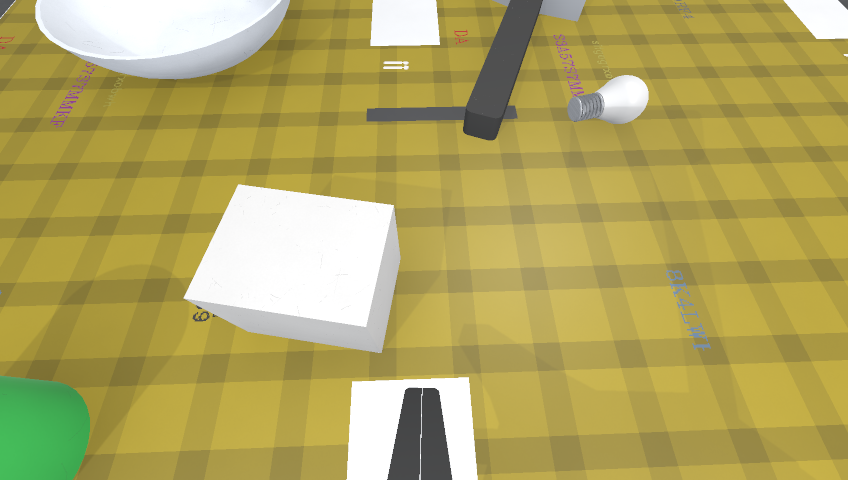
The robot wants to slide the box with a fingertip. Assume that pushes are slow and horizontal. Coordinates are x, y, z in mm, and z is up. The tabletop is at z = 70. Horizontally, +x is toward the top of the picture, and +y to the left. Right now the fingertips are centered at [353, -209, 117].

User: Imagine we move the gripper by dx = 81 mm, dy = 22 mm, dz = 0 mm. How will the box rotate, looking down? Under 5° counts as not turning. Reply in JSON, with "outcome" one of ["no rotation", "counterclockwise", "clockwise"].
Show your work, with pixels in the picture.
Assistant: The push goes from [422, 393] to [377, 208].
In the picture, it goes mostly up.
The center of mass is at [314, 274]. Projected to the push's height, it's at [303, 259].
The push's line passes right of the center of mass.
Pushing up, right of the center of mass, turns it counterclockwise.
Answer: {"outcome": "counterclockwise"}
